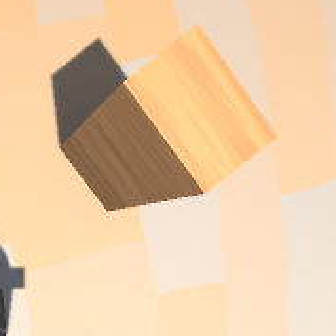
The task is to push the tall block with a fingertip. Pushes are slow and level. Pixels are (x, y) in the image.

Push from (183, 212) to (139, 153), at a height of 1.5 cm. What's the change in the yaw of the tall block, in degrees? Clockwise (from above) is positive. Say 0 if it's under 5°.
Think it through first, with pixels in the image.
In the image, it goes mostly up.
The center of mass is at (139, 143). Projected to the push's height, it's at (112, 158).
The push's line passes right of the center of mass.
Pushing up, right of the center of mass, turns it counterclockwise.
Answer: -25
